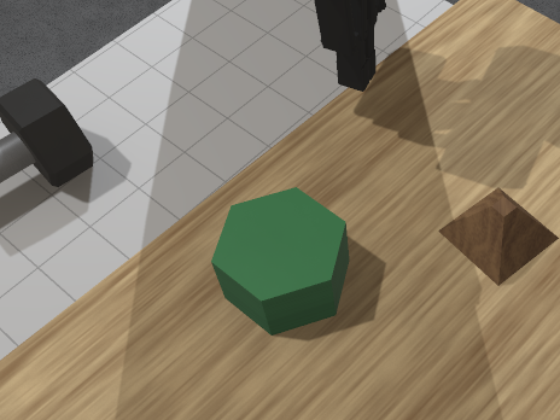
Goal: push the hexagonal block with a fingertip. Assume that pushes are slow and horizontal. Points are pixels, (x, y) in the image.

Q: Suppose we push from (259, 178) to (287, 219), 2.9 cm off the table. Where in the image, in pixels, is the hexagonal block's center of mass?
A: (283, 260)

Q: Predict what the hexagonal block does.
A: It slides, and turns clockwise by about 15° (seen from above).
